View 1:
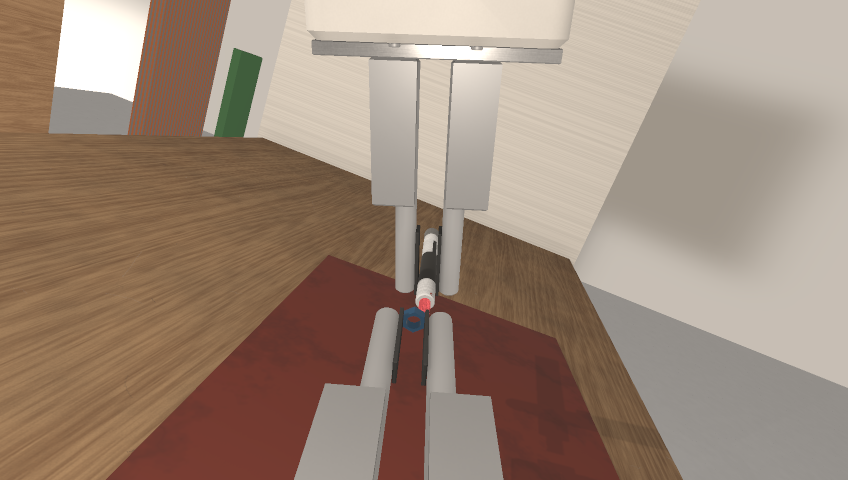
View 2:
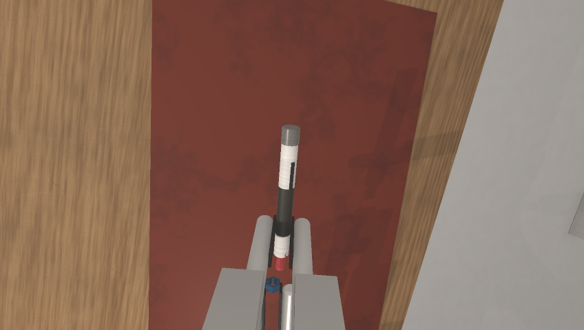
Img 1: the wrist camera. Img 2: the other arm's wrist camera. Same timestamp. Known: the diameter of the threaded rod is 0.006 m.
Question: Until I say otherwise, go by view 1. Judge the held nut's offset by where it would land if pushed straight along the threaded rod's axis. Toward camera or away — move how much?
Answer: 4.3 mm away from the camera.

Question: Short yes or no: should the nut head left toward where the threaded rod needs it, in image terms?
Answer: No
